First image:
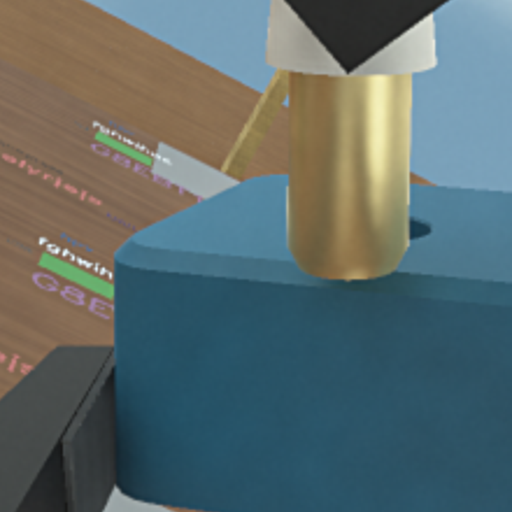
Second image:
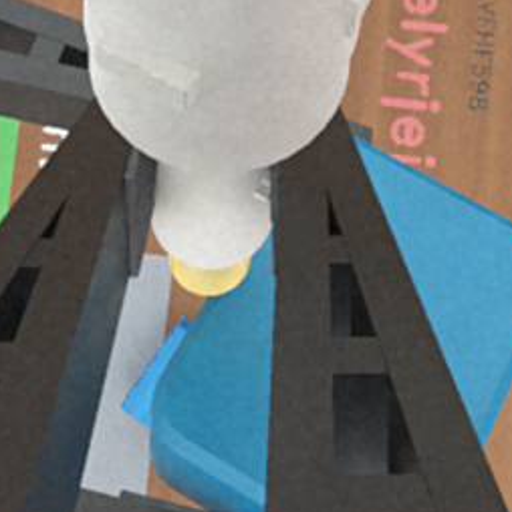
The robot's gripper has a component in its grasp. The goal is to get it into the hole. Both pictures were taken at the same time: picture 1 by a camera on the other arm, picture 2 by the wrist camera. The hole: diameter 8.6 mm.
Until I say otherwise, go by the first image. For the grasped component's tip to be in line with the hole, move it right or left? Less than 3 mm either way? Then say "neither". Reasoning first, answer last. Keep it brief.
Leading end at (347, 265), hole at (371, 227)
Gap along the axis ≈ 0.9 mm
Pushed straight in, it lands at (347, 278)
Its miss has a component of 23.4 px left
Scale that way ≈ 14.82 px/mm
Offset = 23.4 / 14.82 = 1.6 mm
So: neither
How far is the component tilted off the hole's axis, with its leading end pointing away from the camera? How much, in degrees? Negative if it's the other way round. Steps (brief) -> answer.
If it were straight, the component would be seen about 75° from end-on
It's seen about 73° from end-on
Its back end leans 75 - 73 = 2° toward the camera, so its leading end points away from the camera
So: +2
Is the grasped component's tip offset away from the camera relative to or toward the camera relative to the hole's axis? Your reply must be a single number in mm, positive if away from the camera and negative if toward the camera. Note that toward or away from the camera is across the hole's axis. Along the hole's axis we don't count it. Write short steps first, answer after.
The first image: leading end at (347, 265), hole at (371, 227)
The second image: leading end at (209, 259), hole at (349, 306)
Let g be the gap along the axis, d the offset away from the first image's camera, and s the offset to the right in the first image
s ≈ -1.6 mm
In the first image it looks -2.4 mm out along the axis: 0.97 g + 0.24 d = -2.4
In the second image it looks -13.6 mm across the axis (right is positive): 0.97 d + 0.26 s = -13.6
Solving: g = 0.9 mm, d = -13.6 mm
So: -13.6
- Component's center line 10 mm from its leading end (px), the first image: (350, 109)
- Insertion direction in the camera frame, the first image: [-0.03, 0.99, 0.15]
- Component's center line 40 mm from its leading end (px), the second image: (220, 65)
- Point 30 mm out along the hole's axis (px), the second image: (402, 184)
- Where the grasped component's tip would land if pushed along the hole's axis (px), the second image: (209, 262)
